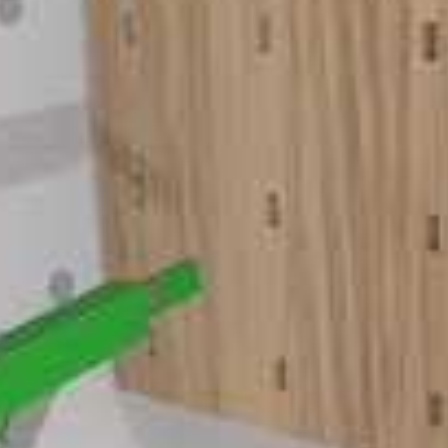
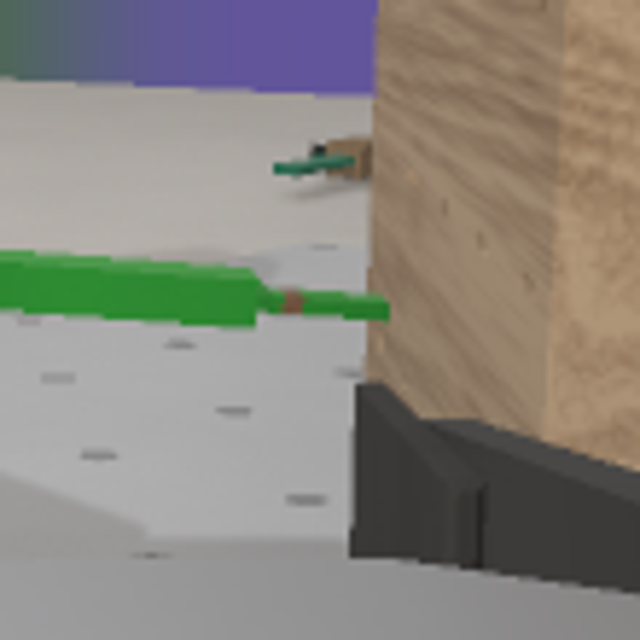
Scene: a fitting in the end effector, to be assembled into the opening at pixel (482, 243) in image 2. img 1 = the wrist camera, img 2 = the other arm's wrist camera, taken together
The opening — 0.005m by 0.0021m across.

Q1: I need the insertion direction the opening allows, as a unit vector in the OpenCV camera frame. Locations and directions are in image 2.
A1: [1.00, 0.01, -0.04]

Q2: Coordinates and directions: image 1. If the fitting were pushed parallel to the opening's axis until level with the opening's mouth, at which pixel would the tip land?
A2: (244, 255)

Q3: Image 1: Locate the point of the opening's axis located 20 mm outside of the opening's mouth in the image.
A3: (176, 243)

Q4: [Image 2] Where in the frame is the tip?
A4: (386, 308)

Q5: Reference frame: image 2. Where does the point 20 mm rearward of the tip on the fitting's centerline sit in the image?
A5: (191, 293)

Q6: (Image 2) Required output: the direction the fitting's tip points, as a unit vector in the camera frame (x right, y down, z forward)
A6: [1.00, 0.07, 0.03]

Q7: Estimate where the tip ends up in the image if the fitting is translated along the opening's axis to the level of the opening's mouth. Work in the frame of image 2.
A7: (492, 309)

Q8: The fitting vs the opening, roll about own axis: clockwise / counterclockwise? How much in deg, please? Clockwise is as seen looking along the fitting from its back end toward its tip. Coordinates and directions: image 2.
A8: Can't tell exactly from this view: probably between 17 deg clockwise and 14 deg counterclockwise. I'd look again from closer, or from another side.

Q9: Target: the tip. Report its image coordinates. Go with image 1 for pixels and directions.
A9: (194, 273)

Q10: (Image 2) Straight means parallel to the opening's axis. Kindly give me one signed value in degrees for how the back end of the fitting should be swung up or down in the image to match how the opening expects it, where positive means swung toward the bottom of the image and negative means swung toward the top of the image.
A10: +4°

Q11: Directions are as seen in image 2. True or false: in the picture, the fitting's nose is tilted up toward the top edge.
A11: False

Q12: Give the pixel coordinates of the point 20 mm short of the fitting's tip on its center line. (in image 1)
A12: (101, 323)

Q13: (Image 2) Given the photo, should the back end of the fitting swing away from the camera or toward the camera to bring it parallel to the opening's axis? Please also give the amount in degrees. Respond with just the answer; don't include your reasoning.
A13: 4 deg away

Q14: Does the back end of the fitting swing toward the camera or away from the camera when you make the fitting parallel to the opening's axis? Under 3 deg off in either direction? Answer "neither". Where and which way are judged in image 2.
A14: Away

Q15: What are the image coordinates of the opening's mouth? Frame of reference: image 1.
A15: (271, 209)

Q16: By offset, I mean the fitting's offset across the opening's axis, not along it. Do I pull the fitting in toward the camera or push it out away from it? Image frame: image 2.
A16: Push it out away from the camera, 6.3 mm.

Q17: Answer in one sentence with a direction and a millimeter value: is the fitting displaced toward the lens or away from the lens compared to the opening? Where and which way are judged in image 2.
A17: It is displaced 6.3 mm toward the lens.

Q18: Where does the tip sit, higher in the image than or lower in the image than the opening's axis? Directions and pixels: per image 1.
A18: Lower

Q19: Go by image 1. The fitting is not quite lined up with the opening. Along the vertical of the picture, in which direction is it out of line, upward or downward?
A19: Downward
